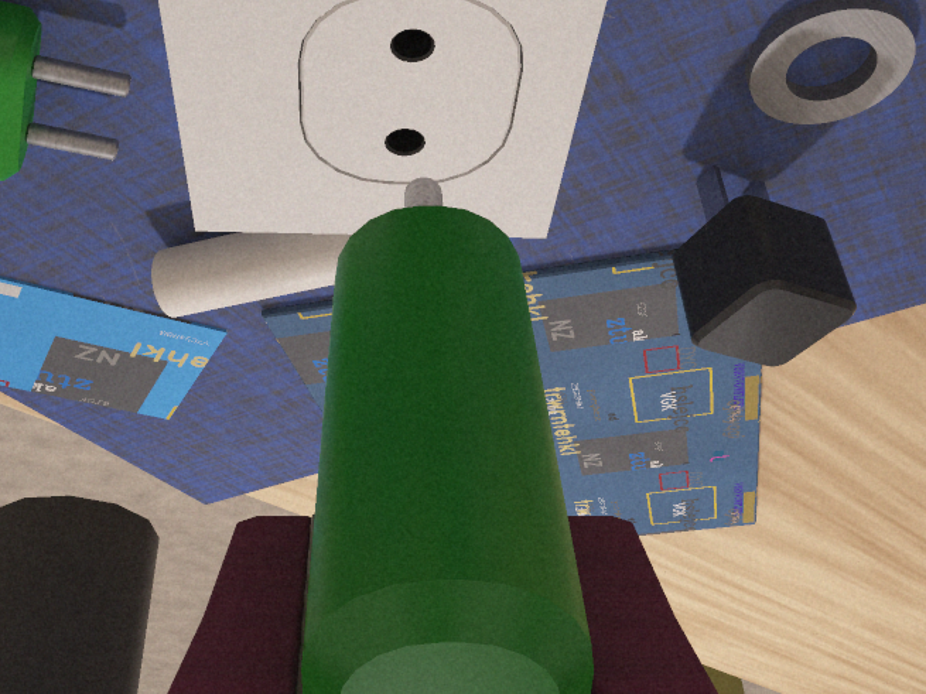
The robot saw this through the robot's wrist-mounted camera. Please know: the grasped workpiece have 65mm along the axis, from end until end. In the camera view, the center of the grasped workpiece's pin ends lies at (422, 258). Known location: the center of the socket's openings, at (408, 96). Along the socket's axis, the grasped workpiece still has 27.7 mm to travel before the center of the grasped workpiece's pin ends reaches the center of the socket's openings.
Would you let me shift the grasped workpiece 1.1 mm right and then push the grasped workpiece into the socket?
No. That move goes the wrong way. Tilt the grasped workpiece's back end 19.2° away from the camera, pivoting on its tip. Turn it 2.5° clockwise, as seen from its back end. Shift the grasped workpiece 1.1 mm left. Then slide it straight in.
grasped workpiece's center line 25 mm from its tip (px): (428, 400)
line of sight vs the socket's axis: 45.0°
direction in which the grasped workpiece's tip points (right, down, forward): [0.00, -0.48, 0.88]
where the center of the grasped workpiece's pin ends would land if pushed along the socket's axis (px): (416, 96)
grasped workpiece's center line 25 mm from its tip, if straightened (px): (428, 450)
